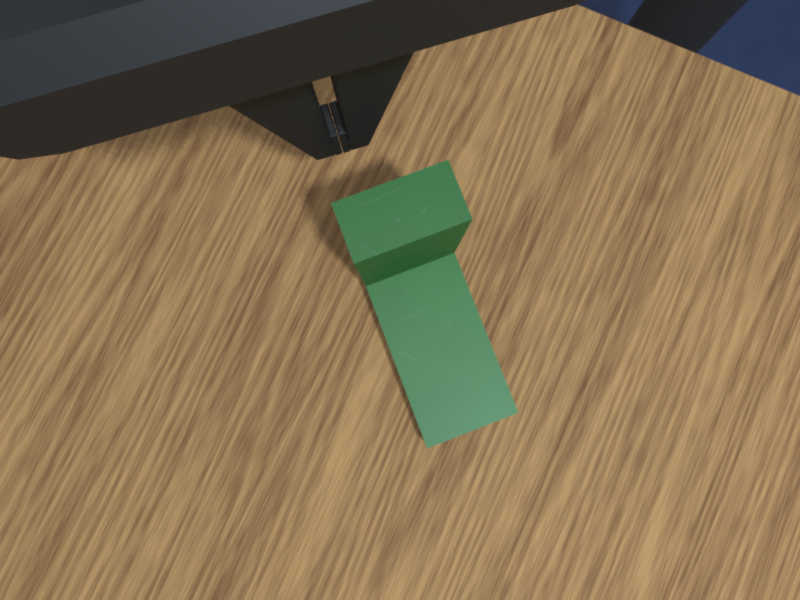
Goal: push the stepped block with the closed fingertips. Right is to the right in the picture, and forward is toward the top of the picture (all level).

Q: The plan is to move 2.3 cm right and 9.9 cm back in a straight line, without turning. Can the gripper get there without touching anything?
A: No
